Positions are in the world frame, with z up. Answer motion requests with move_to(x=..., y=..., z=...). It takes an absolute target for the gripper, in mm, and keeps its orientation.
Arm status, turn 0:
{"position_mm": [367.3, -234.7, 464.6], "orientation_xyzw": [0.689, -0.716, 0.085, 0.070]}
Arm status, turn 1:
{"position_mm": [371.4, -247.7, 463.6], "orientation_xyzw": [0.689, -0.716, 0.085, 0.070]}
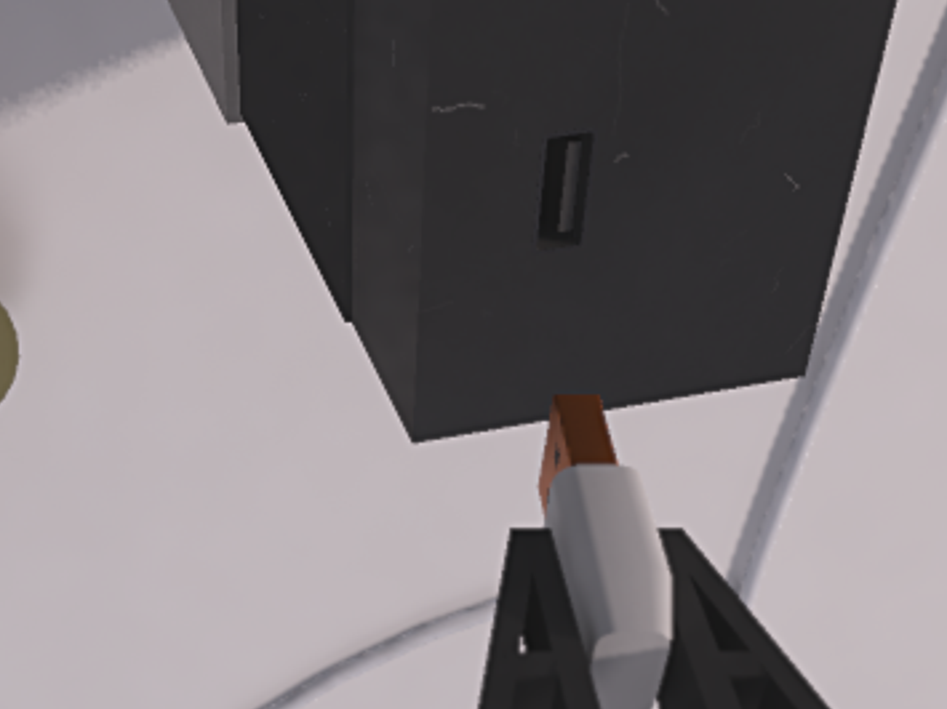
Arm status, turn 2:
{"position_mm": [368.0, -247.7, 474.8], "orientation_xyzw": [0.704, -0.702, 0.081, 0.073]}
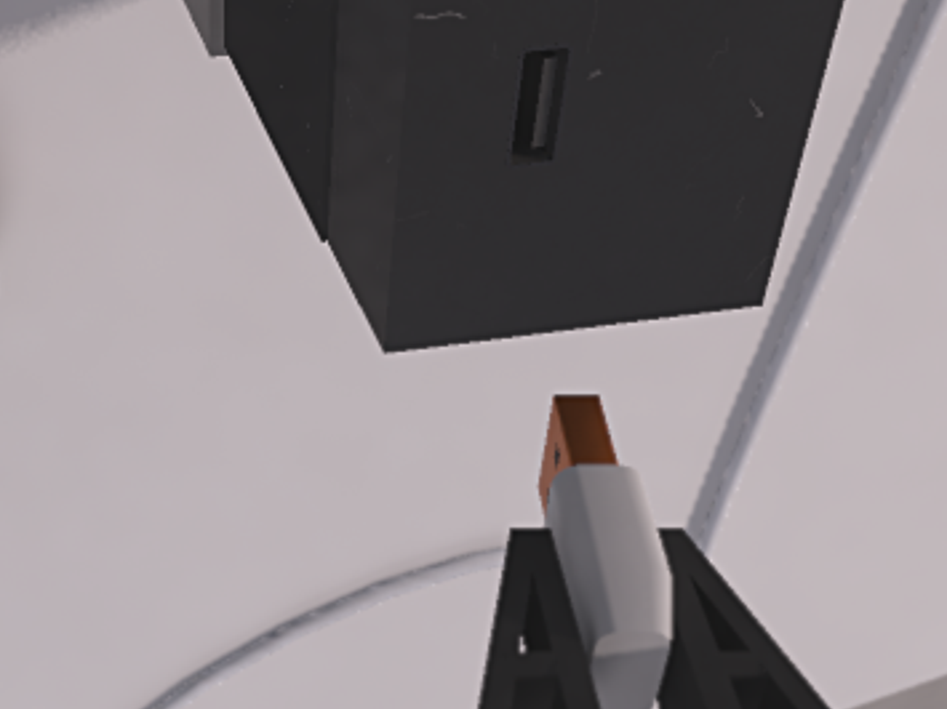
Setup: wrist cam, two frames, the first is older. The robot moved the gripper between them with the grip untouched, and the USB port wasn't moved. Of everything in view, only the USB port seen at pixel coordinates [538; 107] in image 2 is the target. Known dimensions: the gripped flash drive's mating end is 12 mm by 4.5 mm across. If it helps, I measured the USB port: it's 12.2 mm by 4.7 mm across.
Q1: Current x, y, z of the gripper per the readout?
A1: [368.0, -247.7, 474.8]
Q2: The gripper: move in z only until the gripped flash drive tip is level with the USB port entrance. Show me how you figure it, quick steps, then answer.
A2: Now at [368.0, -247.7, 474.8]
Move by [0.0, 0.0, -24.7]
x: 368.0 + 0.0 = 368.0
y: -247.7 + 0.0 = -247.7
z: 474.8 - 24.7 = 450.1
=> move_to(x=368.0, y=-247.7, z=450.1)
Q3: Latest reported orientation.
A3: [0.704, -0.702, 0.081, 0.073]
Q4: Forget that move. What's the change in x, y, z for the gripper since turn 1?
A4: [-3.4, 0.0, 11.2]
